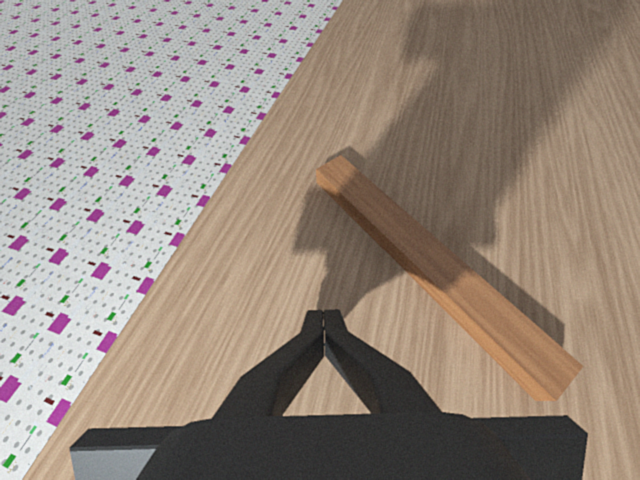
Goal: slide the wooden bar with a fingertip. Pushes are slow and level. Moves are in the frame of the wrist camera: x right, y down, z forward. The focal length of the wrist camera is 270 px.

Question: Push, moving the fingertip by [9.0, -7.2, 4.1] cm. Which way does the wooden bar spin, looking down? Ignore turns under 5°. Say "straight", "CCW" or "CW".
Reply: CW

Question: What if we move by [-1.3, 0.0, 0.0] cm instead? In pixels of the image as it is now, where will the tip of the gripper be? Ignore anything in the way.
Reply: [299, 321]

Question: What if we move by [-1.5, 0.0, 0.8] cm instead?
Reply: [296, 318]

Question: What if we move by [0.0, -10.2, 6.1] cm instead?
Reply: [322, 162]
